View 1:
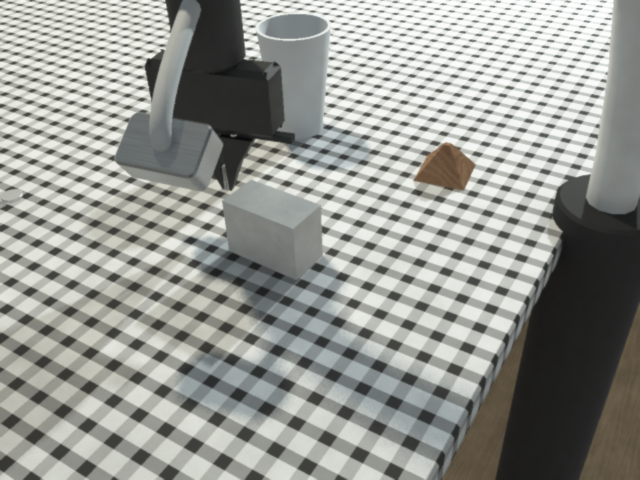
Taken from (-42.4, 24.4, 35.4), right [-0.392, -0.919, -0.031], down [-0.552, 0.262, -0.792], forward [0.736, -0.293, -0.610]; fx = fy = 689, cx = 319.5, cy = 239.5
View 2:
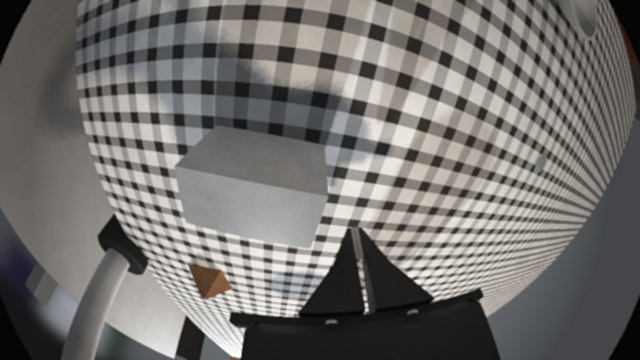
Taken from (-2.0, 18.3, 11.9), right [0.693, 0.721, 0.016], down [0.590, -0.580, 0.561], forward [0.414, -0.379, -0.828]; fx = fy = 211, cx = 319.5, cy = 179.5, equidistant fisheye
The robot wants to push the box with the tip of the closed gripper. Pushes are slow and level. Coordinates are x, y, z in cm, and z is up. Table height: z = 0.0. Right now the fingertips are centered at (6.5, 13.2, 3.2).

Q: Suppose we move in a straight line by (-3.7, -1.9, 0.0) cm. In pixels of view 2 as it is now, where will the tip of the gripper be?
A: (287, 214)

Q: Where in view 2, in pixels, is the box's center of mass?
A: (256, 181)

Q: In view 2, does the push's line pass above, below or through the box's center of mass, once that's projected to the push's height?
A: Below it

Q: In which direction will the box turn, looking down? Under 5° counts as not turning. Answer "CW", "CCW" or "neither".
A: CW
